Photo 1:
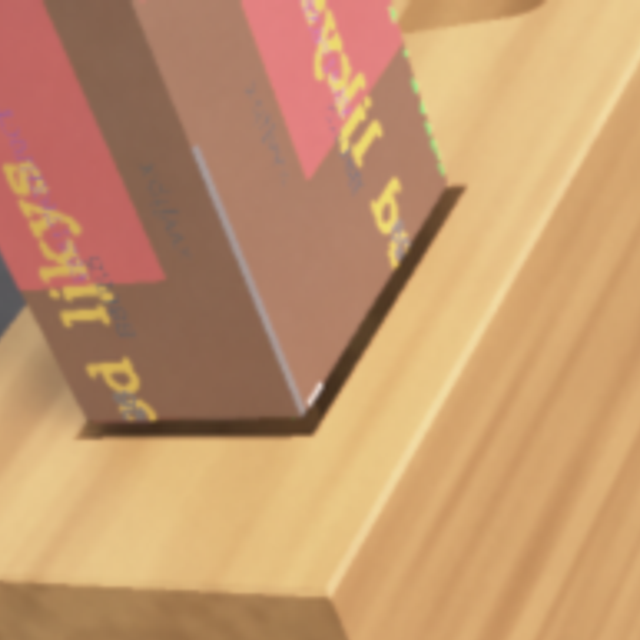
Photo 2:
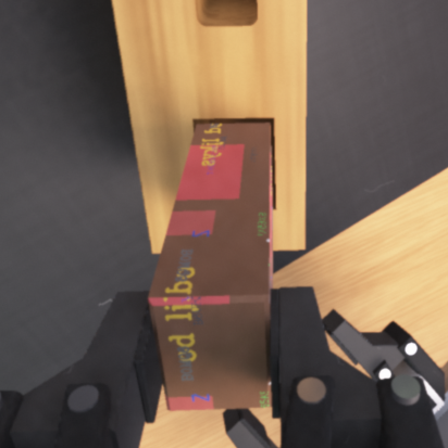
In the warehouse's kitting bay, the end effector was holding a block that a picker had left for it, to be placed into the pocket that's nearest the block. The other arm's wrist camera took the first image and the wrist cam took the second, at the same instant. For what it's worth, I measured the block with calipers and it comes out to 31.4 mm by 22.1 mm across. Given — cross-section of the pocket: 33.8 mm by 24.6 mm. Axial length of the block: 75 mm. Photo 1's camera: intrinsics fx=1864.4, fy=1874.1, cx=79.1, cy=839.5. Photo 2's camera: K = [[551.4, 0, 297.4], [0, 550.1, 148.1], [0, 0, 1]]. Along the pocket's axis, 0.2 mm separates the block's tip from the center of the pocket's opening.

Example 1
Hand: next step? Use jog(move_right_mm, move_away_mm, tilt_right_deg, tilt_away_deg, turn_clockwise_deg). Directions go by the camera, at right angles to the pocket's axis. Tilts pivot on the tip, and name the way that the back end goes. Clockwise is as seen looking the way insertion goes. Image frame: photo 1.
jog(0.0, 0.0, 0, 0, 0)

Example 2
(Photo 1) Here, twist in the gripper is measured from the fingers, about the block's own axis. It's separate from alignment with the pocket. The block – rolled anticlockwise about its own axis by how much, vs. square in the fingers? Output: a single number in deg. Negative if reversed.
0
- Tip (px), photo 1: [271, 310]
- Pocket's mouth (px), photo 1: [271, 311]
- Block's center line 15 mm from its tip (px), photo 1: [210, 160]
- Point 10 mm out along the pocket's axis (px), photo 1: [232, 214]
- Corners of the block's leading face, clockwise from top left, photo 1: [245, 217], [437, 199], [300, 418], [103, 421]
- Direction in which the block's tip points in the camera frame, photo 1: [0.40, 0.64, 0.65]
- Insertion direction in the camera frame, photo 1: [0.40, 0.64, 0.65]
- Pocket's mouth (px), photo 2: [236, 166]
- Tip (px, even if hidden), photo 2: [236, 166]
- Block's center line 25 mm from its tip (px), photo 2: [231, 212]
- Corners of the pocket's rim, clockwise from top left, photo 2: [192, 118], [274, 117], [276, 209], [201, 211]
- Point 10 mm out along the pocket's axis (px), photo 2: [234, 183]
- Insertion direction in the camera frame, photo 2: [-0.04, -0.47, 0.88]
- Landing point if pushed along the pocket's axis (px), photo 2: [236, 166]
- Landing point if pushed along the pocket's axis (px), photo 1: [271, 311]
